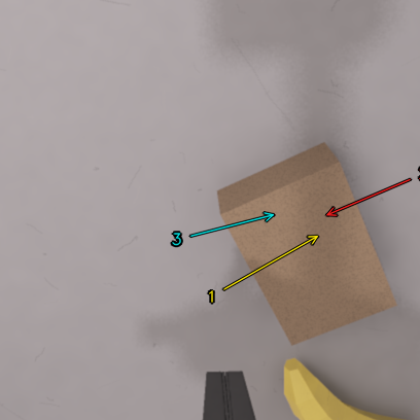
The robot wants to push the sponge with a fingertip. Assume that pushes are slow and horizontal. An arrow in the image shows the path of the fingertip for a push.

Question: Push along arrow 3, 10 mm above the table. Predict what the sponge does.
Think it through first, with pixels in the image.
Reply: The push goes from [190, 236] to [273, 214].
In the image, it goes mostly right.
The center of mass is at [307, 248]. Projected to the push's height, it's at [305, 244].
The push's line passes above the center of mass.
Pushing right, above the center of mass, turns it clockwise.
Answer: It slides, and turns clockwise by about 25° (seen from above).
